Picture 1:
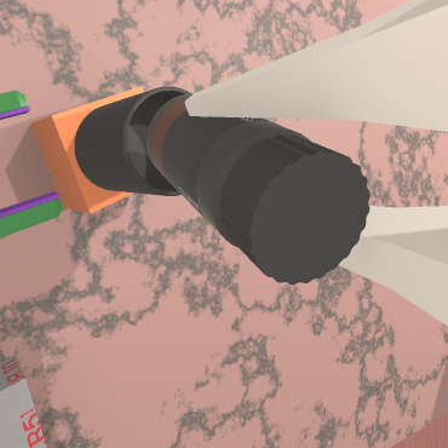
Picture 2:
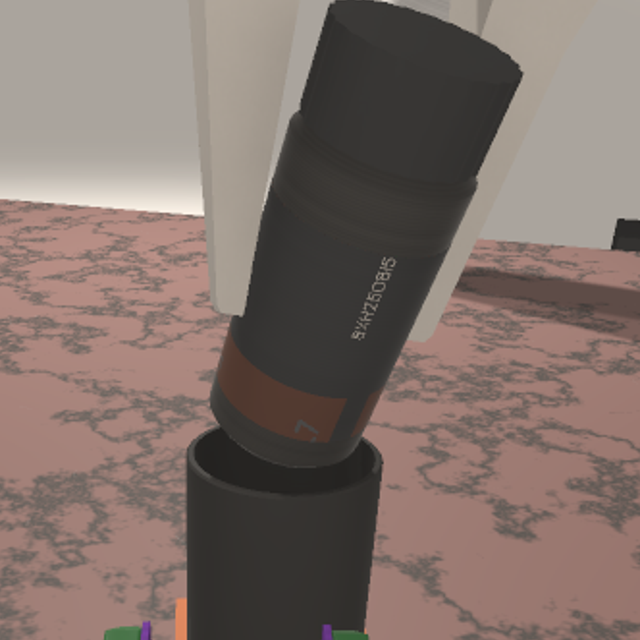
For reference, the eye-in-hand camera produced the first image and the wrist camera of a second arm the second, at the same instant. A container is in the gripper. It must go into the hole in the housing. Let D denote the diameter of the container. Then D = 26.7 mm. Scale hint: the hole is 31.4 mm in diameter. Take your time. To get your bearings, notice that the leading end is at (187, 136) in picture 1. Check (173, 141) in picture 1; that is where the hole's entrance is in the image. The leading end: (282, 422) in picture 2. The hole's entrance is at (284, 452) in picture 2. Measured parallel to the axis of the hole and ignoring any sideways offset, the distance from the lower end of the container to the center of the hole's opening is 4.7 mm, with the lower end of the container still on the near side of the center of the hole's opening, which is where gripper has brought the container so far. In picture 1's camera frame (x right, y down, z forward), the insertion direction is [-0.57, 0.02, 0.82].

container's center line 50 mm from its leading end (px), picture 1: (277, 196)
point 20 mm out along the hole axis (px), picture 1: (212, 136)
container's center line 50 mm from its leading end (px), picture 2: (391, 132)
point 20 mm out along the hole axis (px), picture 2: (289, 338)
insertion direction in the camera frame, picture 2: [-0.02, 0.87, 0.48]
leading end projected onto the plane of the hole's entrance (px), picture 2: (280, 447)
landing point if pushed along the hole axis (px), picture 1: (179, 137)
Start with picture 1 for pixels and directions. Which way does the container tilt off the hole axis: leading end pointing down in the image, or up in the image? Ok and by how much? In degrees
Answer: up, 16.4 deg
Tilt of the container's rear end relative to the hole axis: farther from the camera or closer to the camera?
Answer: closer
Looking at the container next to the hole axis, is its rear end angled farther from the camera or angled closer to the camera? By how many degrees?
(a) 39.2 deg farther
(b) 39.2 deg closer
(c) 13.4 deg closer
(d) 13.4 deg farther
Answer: c
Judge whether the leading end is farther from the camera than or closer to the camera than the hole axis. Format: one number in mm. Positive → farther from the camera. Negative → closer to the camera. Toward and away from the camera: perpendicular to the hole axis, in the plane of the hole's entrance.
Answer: 2.0
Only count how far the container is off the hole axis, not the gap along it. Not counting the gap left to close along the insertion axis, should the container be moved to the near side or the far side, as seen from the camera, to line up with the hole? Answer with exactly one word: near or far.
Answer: near
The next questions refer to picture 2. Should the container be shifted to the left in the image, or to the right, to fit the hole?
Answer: It should be shifted to the right.
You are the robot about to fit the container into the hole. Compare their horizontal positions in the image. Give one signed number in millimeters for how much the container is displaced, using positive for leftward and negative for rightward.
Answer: +0.6 mm
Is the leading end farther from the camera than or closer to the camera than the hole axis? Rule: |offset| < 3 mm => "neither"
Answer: neither
